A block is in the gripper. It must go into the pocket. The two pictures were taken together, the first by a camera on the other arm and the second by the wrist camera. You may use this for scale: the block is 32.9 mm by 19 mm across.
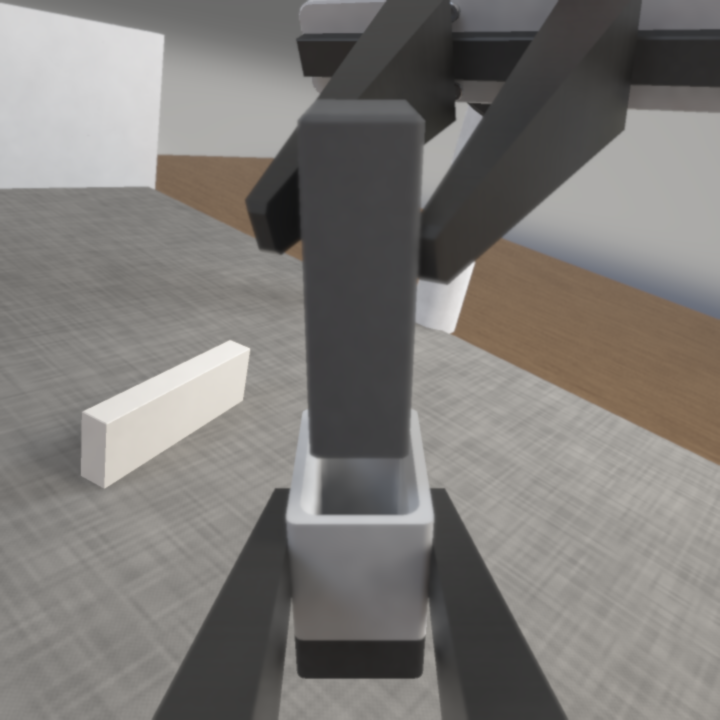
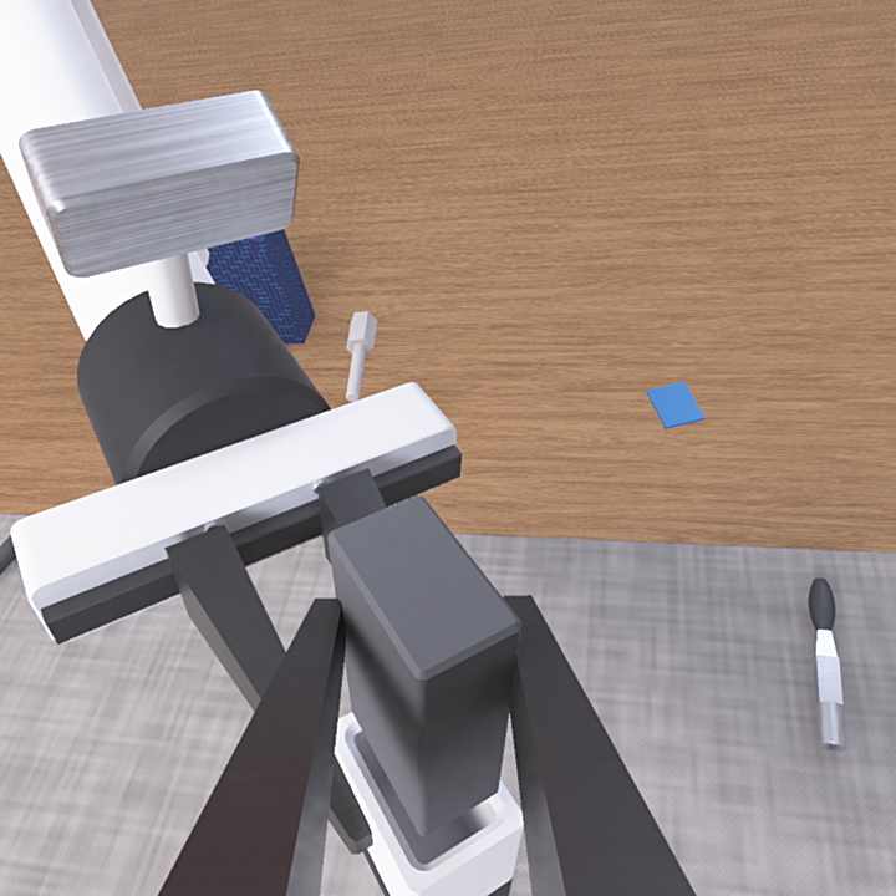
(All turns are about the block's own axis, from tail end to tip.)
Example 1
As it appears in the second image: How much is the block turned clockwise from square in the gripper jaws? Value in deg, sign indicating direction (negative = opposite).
-29.4
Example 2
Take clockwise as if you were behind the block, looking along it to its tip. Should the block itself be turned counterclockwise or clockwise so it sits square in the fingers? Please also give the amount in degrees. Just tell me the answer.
Clockwise, 29.4°
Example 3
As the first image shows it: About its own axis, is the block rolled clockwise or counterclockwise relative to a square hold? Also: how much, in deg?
Counterclockwise, 29.4°
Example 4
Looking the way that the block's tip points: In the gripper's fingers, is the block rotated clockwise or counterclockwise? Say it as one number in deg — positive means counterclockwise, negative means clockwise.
29.4
